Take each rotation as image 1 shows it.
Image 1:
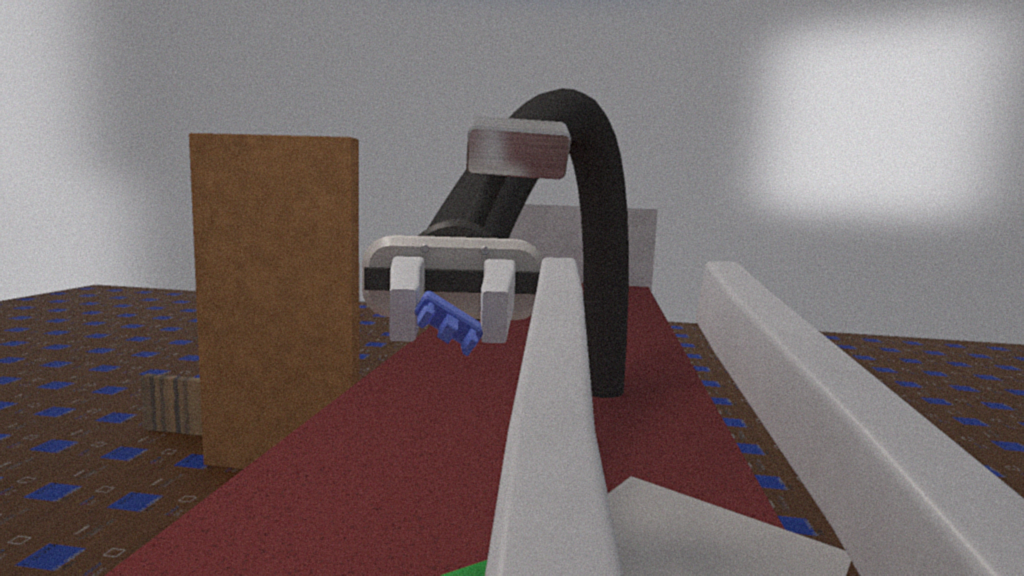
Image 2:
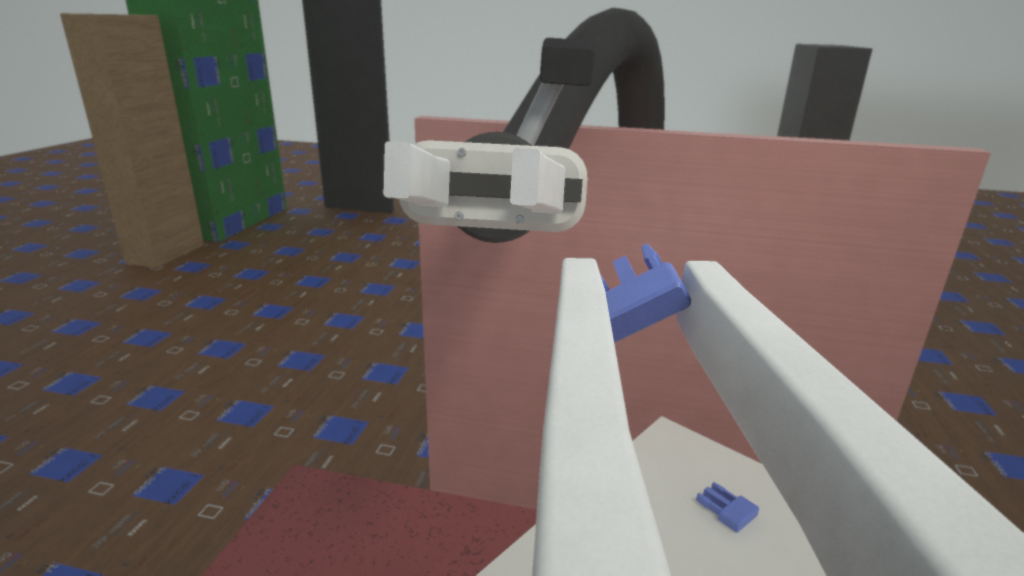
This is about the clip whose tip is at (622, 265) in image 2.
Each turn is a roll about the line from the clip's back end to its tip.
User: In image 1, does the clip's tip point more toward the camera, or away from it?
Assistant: toward

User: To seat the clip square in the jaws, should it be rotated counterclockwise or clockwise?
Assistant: counterclockwise

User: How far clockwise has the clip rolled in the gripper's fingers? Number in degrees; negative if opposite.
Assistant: +32
